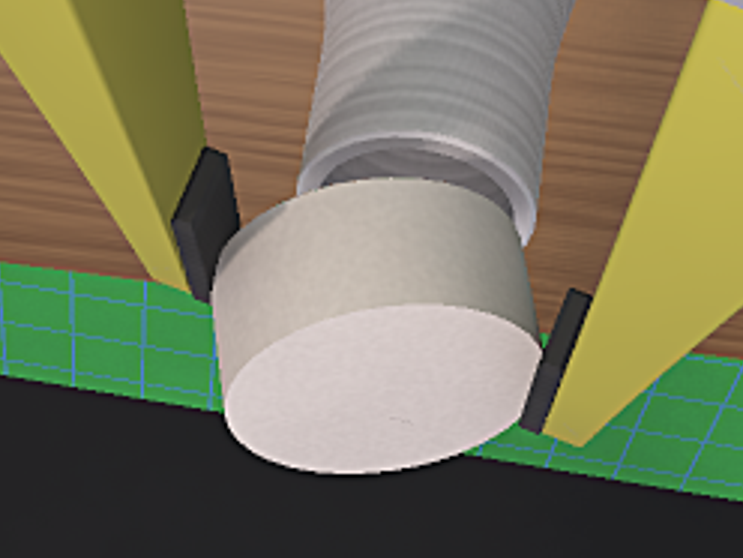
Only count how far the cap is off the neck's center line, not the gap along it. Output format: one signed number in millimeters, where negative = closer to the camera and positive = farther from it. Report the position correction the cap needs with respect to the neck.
3.4

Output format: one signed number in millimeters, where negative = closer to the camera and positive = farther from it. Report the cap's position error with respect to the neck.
-3.4

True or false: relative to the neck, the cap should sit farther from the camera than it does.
True

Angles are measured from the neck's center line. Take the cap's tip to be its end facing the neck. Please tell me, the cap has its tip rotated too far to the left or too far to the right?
Too far to the left.

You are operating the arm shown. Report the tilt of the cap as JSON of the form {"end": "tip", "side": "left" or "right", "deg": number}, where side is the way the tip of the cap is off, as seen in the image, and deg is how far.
{"end": "tip", "side": "left", "deg": 15}

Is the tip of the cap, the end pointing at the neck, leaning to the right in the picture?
No

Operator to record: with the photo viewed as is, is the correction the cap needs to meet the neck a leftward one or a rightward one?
Rightward
